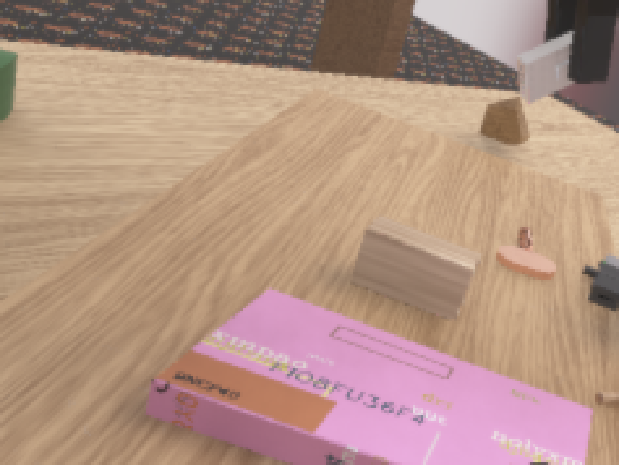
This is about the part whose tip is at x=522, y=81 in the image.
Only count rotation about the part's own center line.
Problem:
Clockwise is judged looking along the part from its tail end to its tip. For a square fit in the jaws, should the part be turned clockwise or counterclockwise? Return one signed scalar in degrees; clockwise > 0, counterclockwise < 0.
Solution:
+13
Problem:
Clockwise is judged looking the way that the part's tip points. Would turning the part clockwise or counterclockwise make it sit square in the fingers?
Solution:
Clockwise
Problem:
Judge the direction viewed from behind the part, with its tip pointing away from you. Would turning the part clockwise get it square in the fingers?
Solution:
Yes
